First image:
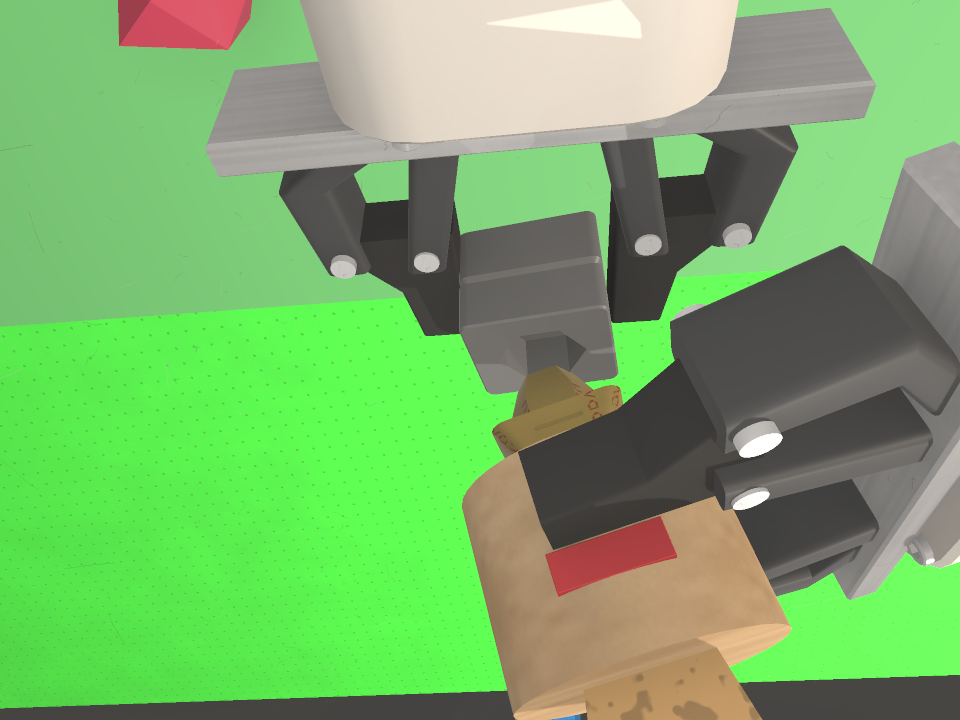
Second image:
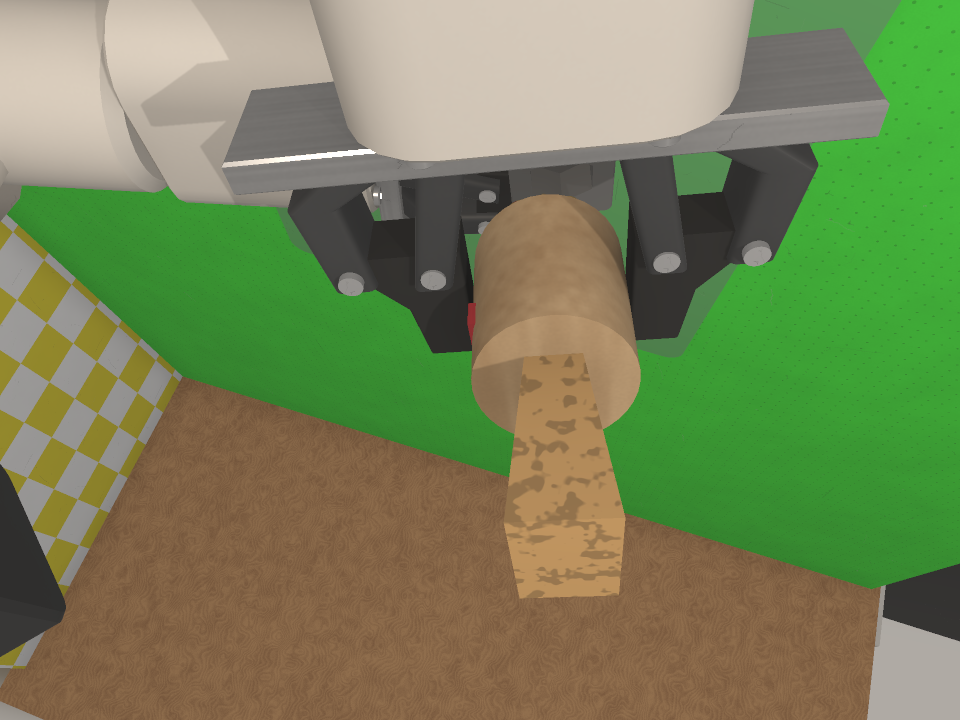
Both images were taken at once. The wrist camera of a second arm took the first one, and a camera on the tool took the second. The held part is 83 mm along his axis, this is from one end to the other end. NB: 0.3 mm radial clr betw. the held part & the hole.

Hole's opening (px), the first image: (542, 355)
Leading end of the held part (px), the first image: (545, 383)
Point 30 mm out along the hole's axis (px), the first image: (554, 509)
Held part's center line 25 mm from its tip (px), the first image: (592, 514)
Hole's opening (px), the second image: (561, 180)
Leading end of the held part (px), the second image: (544, 211)
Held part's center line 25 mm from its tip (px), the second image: (549, 291)
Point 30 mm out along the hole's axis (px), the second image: (570, 292)
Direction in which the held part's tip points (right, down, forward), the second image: [0.01, -0.78, 0.62]
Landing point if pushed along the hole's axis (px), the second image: (542, 179)
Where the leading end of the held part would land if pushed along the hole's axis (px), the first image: (542, 341)
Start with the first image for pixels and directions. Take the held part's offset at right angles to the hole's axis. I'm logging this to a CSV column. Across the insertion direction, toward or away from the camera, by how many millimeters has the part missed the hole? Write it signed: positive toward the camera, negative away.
5
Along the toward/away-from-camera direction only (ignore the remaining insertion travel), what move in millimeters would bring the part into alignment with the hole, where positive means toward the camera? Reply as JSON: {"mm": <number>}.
{"mm": -5}
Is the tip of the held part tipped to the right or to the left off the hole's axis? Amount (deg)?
13° left
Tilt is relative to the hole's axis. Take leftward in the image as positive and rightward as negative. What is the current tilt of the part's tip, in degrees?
13°
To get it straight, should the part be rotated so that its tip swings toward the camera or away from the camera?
Toward the camera
